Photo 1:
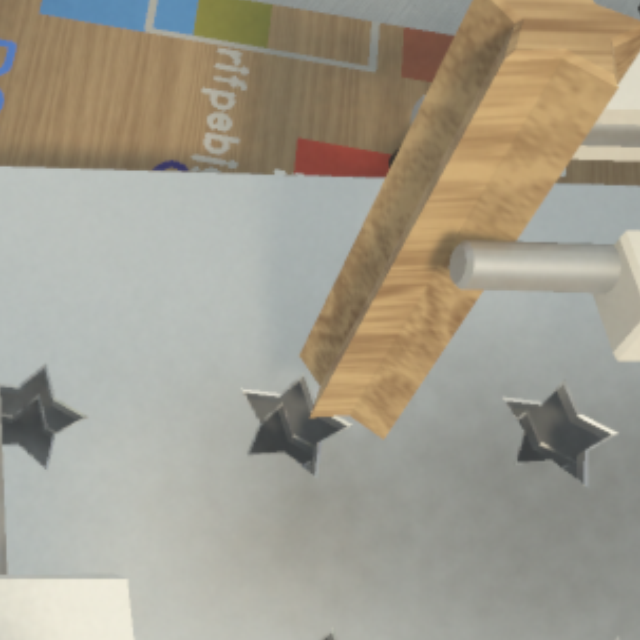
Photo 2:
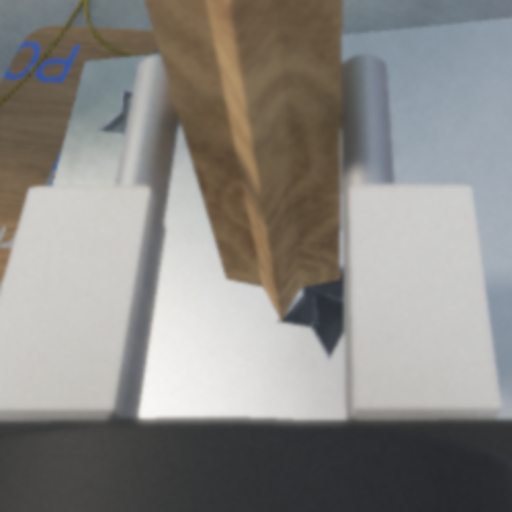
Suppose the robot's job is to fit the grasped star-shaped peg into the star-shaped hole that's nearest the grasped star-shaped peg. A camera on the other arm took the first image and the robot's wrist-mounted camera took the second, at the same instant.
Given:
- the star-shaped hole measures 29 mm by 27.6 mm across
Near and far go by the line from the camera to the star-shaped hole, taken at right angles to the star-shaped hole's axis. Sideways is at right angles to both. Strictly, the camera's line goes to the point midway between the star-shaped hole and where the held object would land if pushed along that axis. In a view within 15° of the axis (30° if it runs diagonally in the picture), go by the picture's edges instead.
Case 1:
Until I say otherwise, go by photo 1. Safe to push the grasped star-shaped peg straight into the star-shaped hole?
No. Swing the grasped star-shaped peg's tail end 9.0° toward the bottom of the picture, pivoting on its tip. Move the grasped star-shaped peg 3 mm to the left and 6 mm toward the top of the picture. Then slide it straight in.
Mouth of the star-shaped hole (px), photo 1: [292, 423]
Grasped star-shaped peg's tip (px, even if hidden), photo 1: [352, 389]
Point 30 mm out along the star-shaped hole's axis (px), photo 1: [325, 381]
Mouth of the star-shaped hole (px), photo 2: [329, 301]
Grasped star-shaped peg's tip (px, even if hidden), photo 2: [283, 262]
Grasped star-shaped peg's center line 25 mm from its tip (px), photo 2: [278, 219]
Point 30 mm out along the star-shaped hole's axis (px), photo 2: [310, 260]
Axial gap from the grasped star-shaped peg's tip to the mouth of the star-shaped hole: 38 mm
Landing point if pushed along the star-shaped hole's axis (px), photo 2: [311, 314]
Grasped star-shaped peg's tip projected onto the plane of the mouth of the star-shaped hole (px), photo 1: [308, 442]
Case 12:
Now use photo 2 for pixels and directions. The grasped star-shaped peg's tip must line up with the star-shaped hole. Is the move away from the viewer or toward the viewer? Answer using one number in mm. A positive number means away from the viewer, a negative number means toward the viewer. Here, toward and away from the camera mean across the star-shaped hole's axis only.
+1
